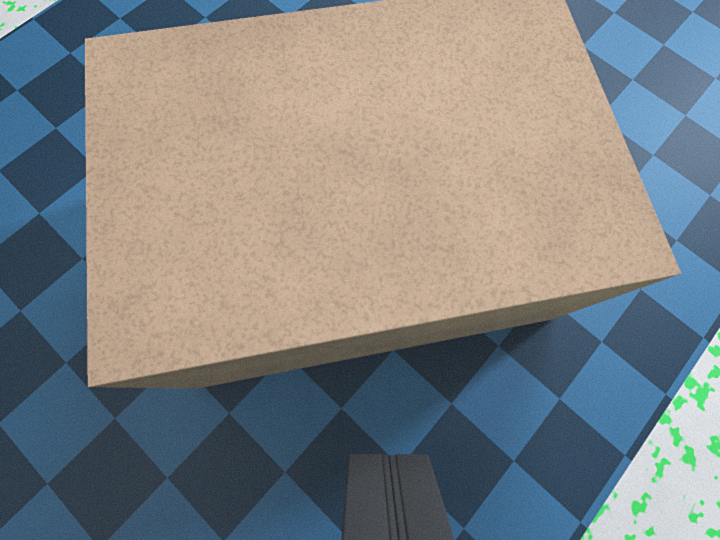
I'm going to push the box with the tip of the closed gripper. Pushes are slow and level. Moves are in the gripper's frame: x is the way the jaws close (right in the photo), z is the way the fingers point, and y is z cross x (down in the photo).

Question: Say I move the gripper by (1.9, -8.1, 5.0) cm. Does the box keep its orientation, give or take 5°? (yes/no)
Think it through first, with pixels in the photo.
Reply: The push goes from (386, 488) to (443, 161).
In the photo, it goes mostly up.
The center of mass is at (358, 202). Projected to the push's height, it's at (359, 197).
The push's line passes right of the center of mass.
Pushing up, right of the center of mass, turns it counterclockwise.
Answer: no

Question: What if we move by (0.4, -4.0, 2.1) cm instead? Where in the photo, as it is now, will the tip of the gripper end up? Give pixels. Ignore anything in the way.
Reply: (400, 315)

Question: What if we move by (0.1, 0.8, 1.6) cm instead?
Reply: (384, 469)

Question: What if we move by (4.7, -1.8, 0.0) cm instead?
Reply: (576, 429)

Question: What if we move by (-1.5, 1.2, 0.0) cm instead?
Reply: (328, 524)
